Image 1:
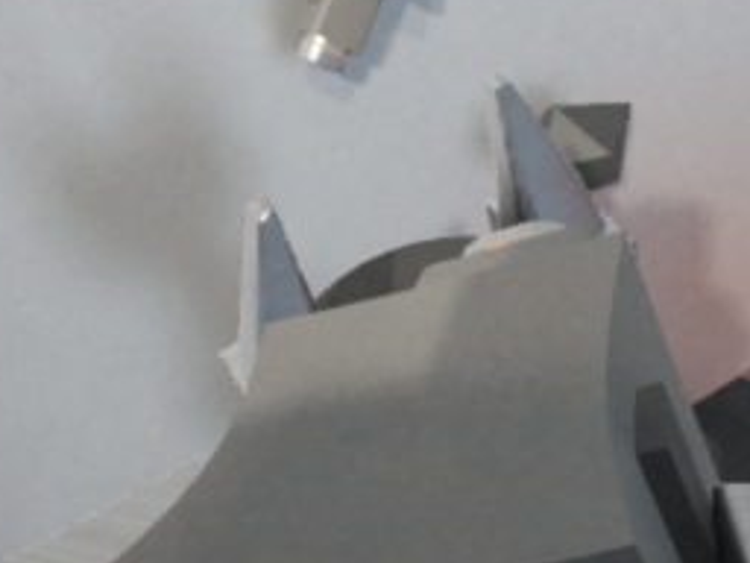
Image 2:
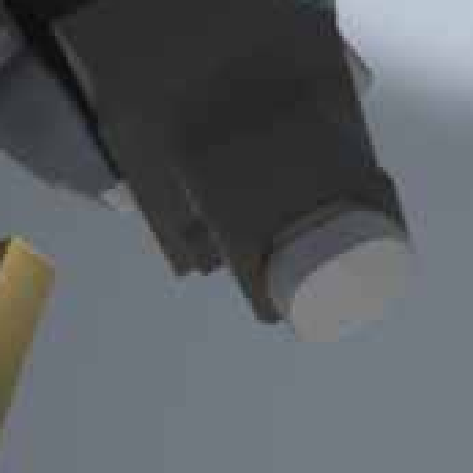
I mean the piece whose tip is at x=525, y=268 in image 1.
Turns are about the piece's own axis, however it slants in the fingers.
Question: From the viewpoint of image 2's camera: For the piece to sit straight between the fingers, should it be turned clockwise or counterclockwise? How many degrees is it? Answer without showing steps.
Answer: Counterclockwise, 19°
